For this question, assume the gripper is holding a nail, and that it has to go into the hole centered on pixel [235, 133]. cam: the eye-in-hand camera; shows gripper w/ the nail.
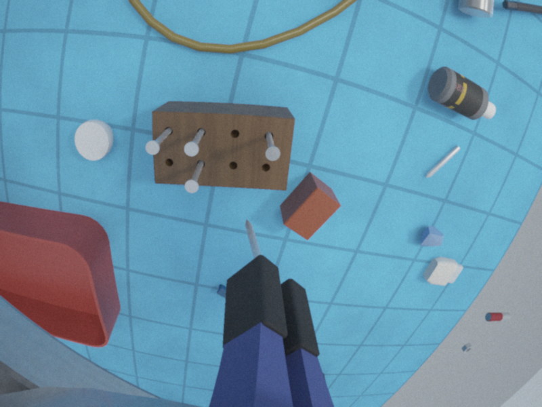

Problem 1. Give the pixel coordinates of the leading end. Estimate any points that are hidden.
(246, 219)
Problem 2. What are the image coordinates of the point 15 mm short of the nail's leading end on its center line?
(253, 244)
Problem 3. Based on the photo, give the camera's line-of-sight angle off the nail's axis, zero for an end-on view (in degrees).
34
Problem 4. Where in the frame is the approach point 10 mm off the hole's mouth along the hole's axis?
(234, 139)
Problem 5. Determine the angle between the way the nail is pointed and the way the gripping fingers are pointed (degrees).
10
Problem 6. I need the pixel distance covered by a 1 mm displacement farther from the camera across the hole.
2.0
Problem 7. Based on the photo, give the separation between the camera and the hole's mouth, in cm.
14.8 cm
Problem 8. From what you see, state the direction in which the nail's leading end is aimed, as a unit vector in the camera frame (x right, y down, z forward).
[-0.23, -0.50, 0.84]
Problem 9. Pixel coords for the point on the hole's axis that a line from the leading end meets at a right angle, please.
(229, 166)
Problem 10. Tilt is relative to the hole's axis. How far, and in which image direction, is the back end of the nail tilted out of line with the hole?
10° to the right
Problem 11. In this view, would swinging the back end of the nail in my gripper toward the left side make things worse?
No
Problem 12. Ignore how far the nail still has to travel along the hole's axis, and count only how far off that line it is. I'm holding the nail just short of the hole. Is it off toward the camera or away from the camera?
It's off away from the camera.
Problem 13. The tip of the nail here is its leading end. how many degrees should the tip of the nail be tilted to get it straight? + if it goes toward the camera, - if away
-2°
